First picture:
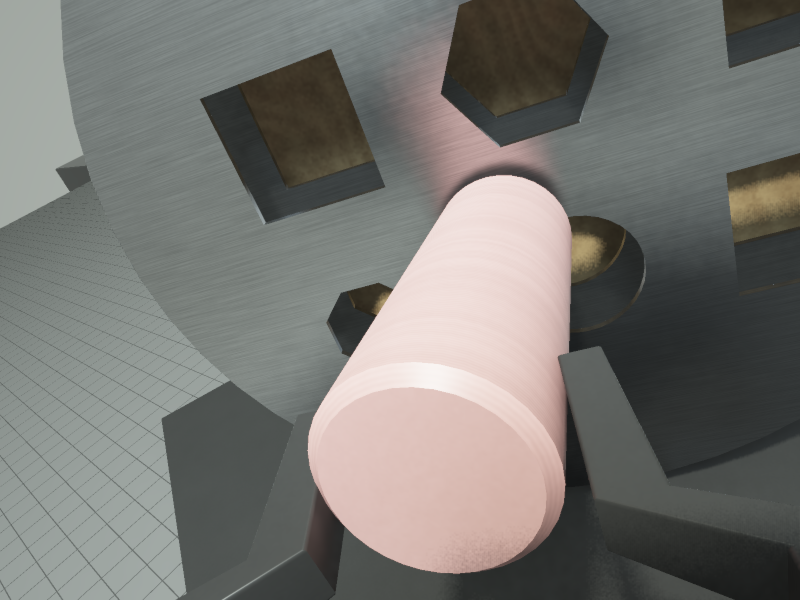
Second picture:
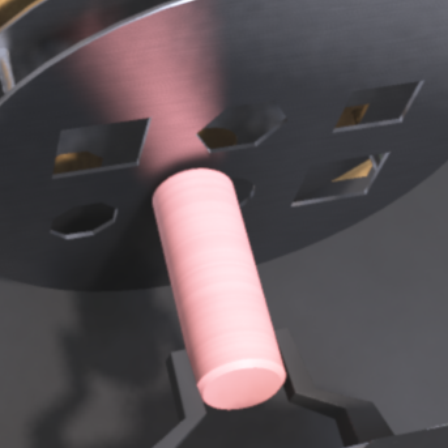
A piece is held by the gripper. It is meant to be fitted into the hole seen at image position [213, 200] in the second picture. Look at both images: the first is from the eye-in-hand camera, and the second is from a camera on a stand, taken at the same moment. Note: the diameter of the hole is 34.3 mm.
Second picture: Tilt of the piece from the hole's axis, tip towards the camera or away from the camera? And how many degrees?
10.4° away

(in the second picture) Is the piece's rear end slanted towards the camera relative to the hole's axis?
yes

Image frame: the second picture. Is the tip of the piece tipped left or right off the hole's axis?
right

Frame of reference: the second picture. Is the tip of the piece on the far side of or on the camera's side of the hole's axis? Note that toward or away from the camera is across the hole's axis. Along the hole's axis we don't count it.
camera's side

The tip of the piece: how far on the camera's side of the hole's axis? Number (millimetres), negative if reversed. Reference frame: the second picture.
+21.7

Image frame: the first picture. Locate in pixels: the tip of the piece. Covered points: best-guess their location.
(503, 238)

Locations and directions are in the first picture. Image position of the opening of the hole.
(575, 277)

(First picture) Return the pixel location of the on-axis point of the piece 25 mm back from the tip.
(491, 278)

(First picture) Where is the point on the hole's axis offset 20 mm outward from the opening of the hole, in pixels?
(587, 321)

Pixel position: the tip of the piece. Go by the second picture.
(191, 191)

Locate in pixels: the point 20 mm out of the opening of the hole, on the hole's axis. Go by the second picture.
(228, 243)

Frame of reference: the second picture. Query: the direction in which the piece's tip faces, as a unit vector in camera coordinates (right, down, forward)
[-0.13, -0.75, 0.65]

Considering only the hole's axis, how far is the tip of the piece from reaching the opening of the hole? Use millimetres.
4.0 mm

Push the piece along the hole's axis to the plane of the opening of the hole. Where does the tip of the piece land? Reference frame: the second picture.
(189, 182)

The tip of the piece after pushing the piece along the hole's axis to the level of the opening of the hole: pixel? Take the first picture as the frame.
(503, 230)

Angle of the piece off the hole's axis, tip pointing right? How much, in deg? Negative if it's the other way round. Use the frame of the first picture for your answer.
+6.8

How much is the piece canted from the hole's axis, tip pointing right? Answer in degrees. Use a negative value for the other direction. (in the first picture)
+6.8
